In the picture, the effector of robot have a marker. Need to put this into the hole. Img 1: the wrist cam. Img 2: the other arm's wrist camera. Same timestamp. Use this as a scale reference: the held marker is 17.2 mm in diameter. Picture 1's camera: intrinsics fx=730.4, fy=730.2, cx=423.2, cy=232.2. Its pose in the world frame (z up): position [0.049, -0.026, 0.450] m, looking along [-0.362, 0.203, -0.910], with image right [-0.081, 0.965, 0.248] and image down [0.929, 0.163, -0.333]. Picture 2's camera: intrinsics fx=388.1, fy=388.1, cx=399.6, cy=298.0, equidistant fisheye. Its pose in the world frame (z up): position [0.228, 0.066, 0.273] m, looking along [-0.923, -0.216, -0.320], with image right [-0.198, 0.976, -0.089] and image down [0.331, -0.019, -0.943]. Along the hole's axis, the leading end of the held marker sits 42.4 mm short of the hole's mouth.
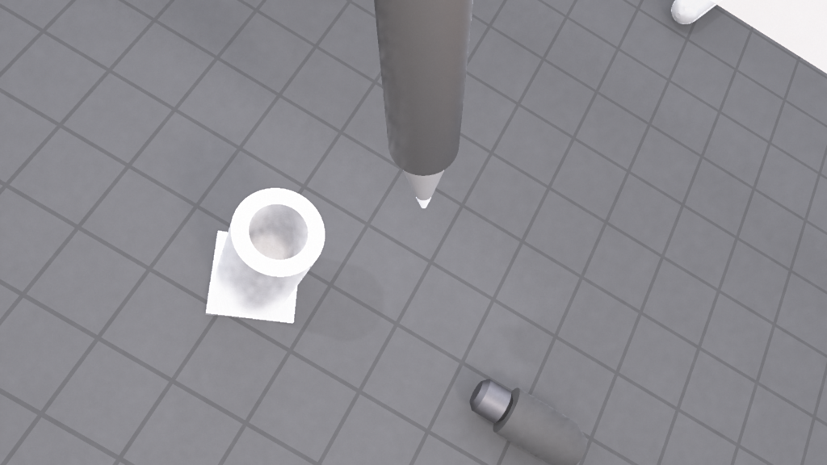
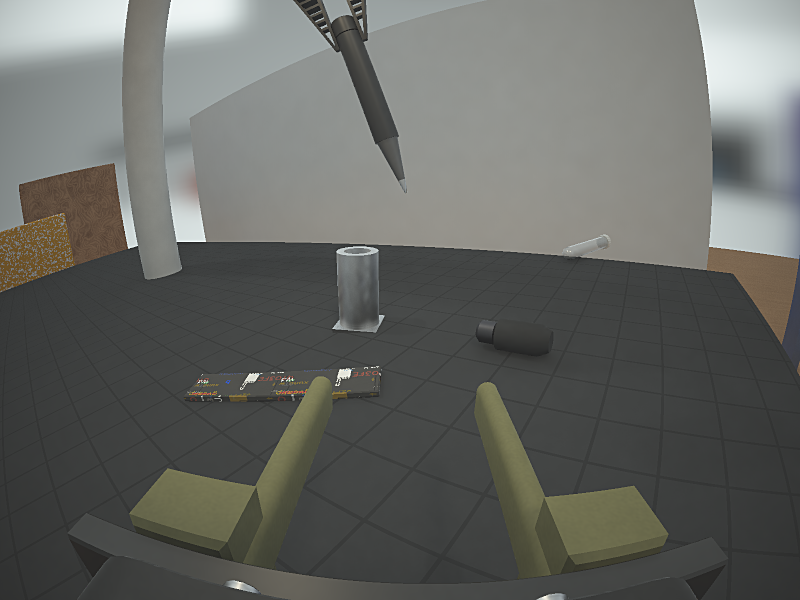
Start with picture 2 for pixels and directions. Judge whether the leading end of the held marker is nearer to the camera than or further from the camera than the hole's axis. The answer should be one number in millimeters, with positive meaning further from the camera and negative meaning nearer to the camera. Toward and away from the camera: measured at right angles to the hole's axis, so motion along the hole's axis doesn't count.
-8
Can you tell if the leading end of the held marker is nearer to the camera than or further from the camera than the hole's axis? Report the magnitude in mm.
8 mm nearer
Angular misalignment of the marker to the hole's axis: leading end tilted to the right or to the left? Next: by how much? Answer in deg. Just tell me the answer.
20 deg right
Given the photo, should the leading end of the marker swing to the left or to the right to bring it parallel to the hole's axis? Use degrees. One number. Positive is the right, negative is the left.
-20
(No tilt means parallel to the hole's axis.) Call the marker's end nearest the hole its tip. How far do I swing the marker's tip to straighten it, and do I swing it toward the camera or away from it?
4°, away from the camera
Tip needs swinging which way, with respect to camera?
Away from the camera.
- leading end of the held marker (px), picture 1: (423, 205)
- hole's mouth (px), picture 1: (278, 231)
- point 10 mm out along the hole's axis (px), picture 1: (284, 221)
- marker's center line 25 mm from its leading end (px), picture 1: (423, 168)
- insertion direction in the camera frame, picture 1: [-0.34, 0.32, 0.88]
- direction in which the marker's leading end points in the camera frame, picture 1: [0.00, 0.35, 0.94]
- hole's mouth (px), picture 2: (357, 250)
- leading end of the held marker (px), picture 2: (406, 193)
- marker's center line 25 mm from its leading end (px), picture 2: (394, 159)
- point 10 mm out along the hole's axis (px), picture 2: (357, 237)
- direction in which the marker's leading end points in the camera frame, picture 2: [0.33, 0.90, 0.27]
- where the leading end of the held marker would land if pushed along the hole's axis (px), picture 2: (405, 252)
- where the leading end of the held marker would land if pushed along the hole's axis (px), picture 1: (381, 249)
